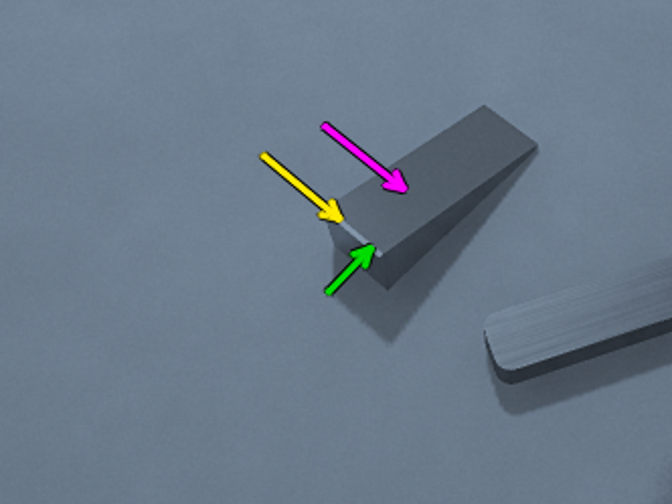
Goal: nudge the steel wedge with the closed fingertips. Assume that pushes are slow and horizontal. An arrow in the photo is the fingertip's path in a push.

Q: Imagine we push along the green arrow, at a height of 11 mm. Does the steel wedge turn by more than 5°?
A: No.
